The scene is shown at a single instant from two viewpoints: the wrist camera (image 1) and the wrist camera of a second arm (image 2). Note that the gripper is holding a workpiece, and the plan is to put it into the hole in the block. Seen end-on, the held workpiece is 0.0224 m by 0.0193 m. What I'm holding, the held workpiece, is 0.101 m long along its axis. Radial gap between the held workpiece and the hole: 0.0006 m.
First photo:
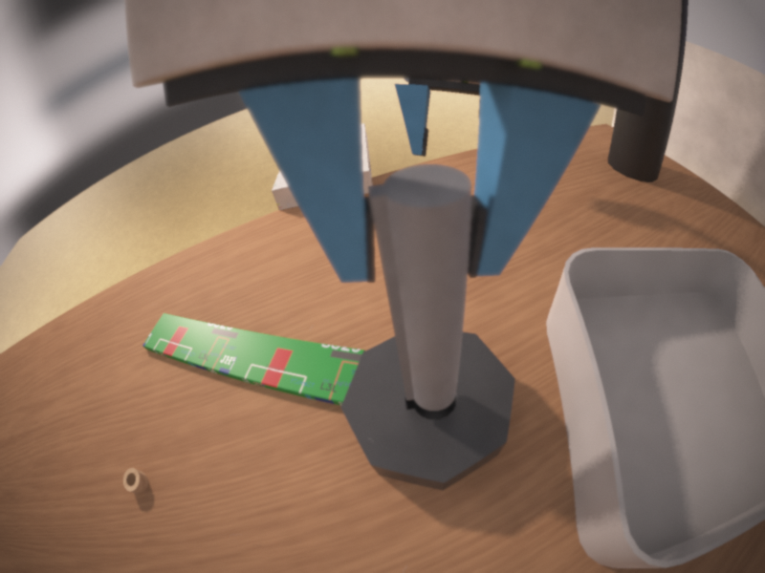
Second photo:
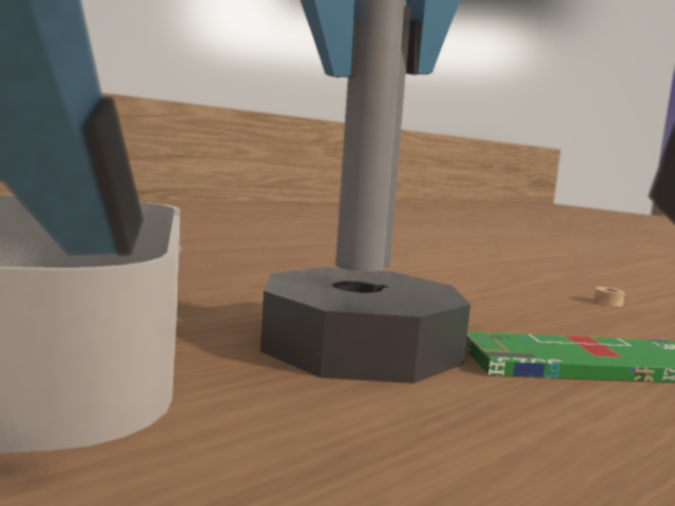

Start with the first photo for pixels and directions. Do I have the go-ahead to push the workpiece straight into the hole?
Yes. It's lined up and straight, so slide it straight in.
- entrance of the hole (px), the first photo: (434, 399)
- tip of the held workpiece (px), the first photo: (434, 390)
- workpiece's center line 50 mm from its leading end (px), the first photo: (433, 324)
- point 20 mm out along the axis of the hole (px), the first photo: (434, 379)
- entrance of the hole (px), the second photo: (357, 286)
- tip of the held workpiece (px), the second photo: (359, 266)
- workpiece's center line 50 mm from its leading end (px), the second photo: (368, 140)
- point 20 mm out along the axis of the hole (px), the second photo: (361, 237)
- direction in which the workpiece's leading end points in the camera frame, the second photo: [-0.07, 0.98, 0.17]
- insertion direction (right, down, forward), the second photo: [-0.07, 0.98, 0.16]
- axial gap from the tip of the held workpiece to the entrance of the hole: 8.4 mm
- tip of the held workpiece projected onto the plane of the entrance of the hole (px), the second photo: (357, 286)
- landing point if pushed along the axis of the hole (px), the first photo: (434, 398)
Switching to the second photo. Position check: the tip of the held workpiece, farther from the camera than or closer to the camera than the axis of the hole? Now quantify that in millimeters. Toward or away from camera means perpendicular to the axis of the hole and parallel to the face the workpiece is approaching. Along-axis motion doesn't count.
closer, 0.3 mm
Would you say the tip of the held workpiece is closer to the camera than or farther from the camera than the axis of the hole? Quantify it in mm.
closer, 0.3 mm
